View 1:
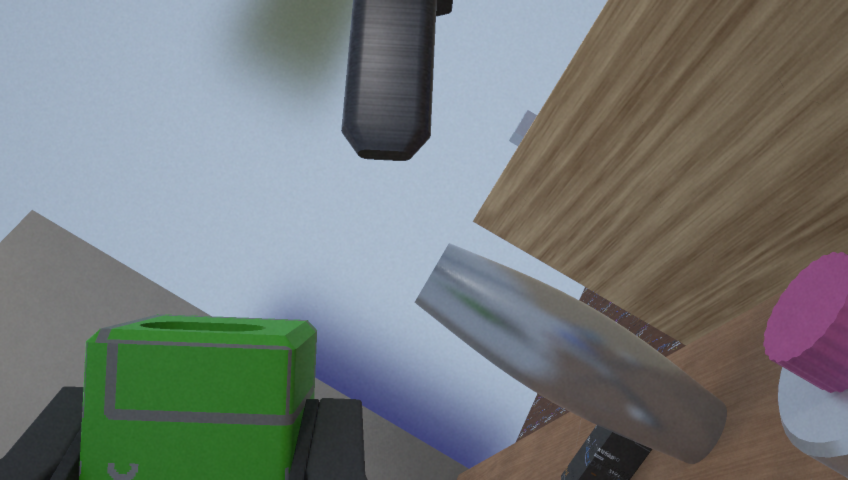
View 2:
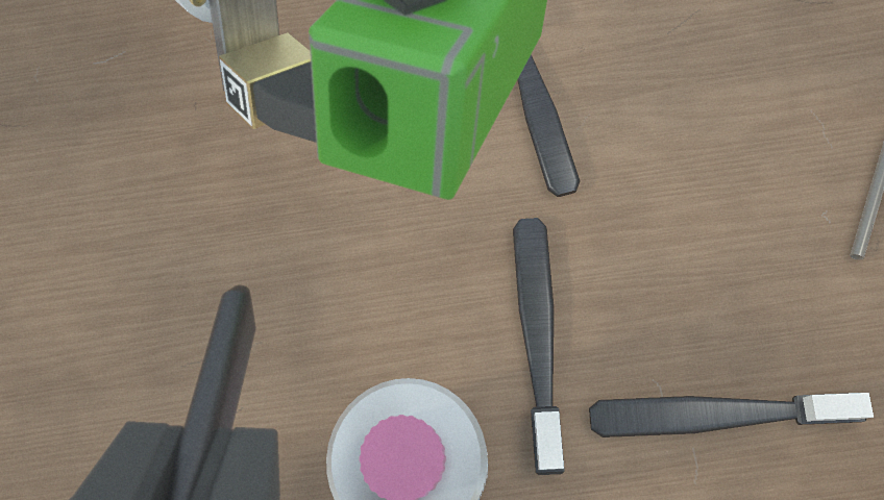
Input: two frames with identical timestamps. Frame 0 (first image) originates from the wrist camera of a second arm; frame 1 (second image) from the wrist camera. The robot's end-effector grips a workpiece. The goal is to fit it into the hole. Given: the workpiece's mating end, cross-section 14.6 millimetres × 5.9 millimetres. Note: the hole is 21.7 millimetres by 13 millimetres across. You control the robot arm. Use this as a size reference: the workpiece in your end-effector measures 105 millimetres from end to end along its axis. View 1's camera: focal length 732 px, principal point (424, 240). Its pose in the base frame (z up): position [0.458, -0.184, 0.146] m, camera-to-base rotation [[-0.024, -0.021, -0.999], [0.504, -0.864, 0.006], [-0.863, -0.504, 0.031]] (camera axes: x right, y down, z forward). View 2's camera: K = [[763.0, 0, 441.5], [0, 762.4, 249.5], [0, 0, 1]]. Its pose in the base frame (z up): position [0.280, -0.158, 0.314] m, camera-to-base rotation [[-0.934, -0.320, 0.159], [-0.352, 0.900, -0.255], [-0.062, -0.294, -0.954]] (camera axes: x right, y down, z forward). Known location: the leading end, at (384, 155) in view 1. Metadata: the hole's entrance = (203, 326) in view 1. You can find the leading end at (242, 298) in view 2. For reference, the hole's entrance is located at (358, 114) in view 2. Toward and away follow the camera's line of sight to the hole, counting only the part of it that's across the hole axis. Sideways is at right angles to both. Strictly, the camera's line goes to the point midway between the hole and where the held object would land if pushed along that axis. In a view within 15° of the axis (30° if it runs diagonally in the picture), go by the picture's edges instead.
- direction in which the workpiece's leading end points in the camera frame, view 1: [-0.04, 0.94, -0.34]
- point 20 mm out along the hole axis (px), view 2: (313, 172)
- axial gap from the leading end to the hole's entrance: 30 mm
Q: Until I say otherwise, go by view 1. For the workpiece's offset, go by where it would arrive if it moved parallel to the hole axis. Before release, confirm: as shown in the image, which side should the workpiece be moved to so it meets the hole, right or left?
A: Left
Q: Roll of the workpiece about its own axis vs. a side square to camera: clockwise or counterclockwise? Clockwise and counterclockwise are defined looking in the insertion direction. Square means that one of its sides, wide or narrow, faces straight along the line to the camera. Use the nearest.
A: clockwise
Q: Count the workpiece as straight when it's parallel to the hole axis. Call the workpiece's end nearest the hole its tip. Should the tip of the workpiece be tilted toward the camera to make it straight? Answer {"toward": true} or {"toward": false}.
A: {"toward": false}
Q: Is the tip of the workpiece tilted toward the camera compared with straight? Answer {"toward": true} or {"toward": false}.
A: {"toward": true}
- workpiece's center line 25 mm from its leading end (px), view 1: (393, 25)
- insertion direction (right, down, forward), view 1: [-0.04, 1.00, -0.02]
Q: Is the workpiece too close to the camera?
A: Yes.
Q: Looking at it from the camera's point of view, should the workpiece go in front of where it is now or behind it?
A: behind
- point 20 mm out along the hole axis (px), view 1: (209, 213)
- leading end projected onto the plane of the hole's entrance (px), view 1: (376, 342)
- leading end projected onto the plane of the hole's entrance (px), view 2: (308, 209)
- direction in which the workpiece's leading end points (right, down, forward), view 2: [0.02, -0.72, 0.69]
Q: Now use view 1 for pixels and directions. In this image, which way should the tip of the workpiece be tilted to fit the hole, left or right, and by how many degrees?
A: Right, 3 degrees
